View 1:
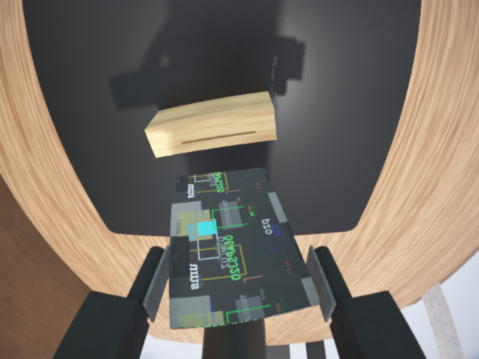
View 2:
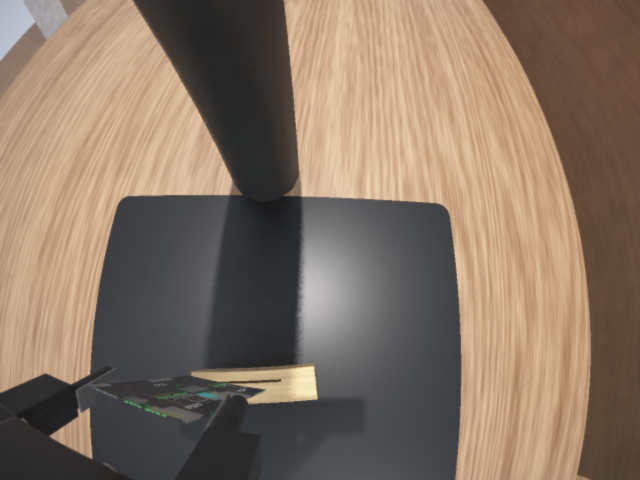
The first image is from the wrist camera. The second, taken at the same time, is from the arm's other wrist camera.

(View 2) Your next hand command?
Swing the held plastic card's tail end 10° right, pivoting on its leading end. Roll it 9° counterclockwise, as seen from its tail end. Shift the held plastic card 4.0 mm right and 3.0 mm down in the image. Then guide it straight in.
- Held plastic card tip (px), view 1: [219, 172]
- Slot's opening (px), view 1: [217, 137]
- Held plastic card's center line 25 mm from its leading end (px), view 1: [224, 201]
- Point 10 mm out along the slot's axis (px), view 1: [216, 144]
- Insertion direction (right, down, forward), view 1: [0.00, -0.64, 0.77]
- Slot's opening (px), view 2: [244, 382]
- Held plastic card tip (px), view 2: [225, 383]
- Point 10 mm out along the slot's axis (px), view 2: [241, 383]
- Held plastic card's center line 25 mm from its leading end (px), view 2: [205, 388]
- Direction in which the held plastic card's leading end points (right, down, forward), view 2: [0.15, 0.32, 0.94]
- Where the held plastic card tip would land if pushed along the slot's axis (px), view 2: [239, 377]
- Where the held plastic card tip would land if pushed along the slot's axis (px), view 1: [223, 140]
